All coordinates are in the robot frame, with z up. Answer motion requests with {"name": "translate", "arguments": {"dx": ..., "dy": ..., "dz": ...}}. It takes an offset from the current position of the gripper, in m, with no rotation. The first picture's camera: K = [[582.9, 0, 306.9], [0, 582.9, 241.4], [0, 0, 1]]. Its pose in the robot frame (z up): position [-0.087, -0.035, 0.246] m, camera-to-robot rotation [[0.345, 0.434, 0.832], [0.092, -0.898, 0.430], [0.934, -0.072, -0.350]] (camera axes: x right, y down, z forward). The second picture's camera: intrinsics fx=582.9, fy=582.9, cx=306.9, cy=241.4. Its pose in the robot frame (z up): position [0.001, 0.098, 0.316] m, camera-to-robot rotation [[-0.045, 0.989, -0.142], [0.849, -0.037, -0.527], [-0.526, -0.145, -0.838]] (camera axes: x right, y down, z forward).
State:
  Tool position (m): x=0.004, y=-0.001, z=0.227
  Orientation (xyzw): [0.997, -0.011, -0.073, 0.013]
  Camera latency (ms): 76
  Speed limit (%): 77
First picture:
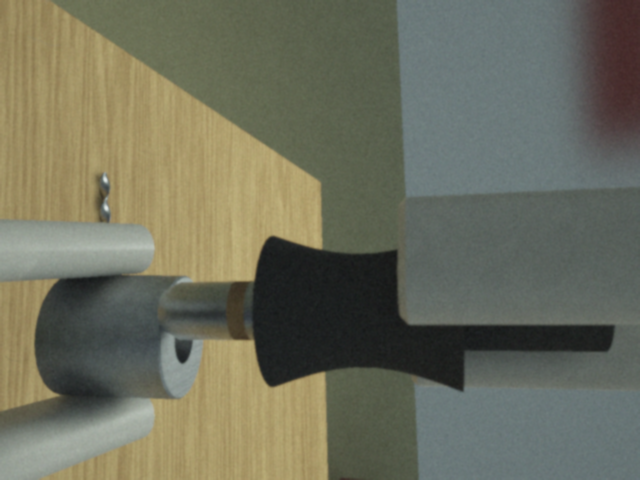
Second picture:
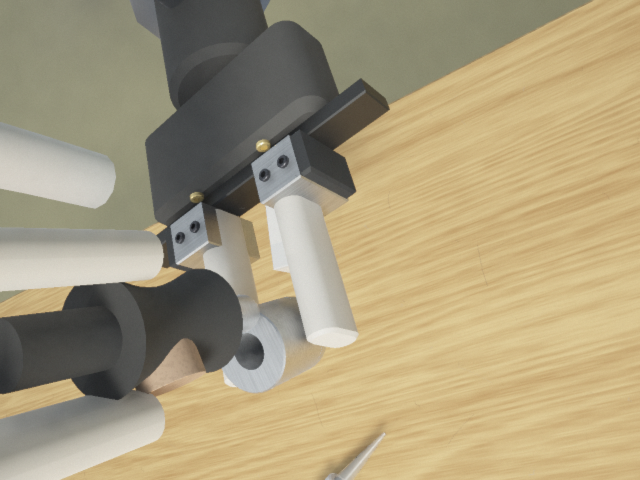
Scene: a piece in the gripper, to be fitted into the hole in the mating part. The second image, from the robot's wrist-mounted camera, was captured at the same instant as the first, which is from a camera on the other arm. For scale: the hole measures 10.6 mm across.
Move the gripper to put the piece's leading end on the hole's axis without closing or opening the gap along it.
{"name": "translate", "arguments": {"dx": 0.011, "dy": -0.001, "dz": -0.002}}
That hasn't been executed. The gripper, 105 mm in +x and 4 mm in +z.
{"name": "translate", "arguments": {"dx": 0.105, "dy": 0.000, "dz": 0.004}}
